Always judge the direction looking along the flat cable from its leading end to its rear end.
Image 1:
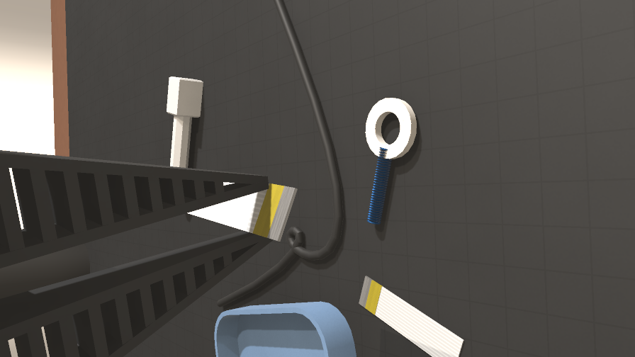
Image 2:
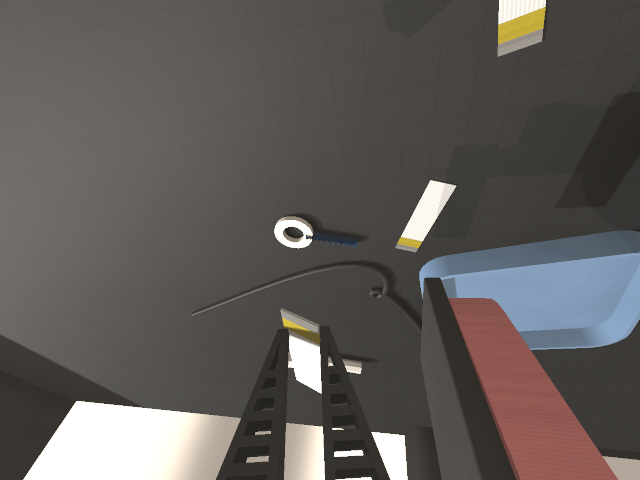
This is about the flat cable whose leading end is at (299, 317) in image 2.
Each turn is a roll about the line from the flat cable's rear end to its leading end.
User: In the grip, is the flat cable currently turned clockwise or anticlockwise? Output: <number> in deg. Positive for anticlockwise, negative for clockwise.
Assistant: -31
